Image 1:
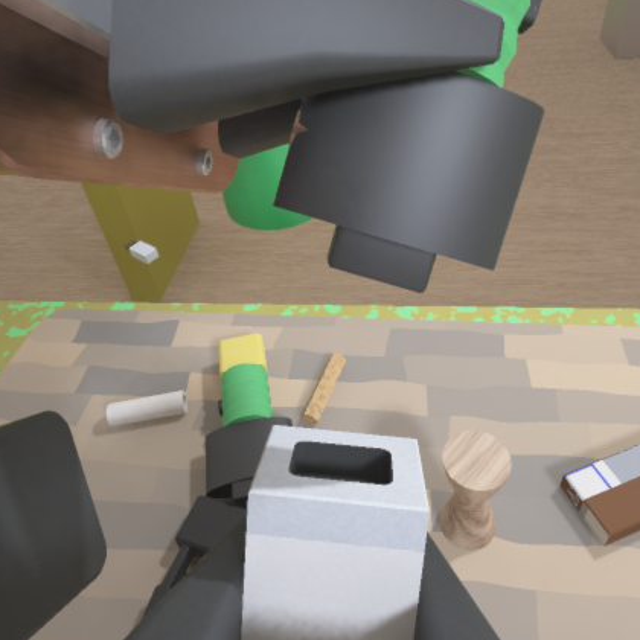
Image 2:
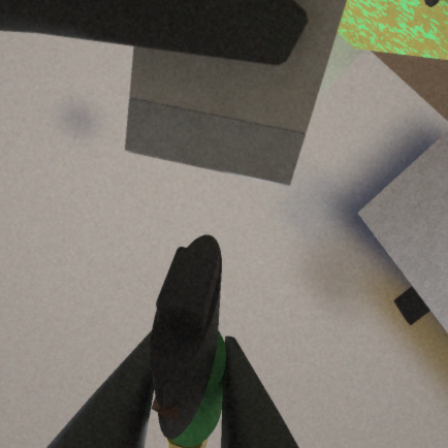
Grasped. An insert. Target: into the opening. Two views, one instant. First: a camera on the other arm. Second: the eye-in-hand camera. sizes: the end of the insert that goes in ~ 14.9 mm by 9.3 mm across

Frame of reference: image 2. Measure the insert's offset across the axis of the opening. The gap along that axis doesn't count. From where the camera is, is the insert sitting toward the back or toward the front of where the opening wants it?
back

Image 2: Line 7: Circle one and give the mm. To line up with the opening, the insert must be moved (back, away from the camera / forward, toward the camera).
Forward, toward the camera, 2.3 mm

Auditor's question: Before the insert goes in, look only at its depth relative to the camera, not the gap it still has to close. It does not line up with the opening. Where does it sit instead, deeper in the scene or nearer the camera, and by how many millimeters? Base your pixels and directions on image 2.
Deeper in the scene, 2.3 mm

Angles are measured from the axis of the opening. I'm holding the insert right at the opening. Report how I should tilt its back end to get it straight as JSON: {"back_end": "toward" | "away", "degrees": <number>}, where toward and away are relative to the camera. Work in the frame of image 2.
{"back_end": "toward", "degrees": 11}

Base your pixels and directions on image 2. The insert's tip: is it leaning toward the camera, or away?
toward

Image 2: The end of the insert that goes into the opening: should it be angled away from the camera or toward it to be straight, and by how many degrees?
Away from the camera, 11°

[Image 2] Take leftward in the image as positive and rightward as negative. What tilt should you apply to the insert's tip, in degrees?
-8°

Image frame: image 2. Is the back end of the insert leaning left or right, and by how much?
Right, 8°
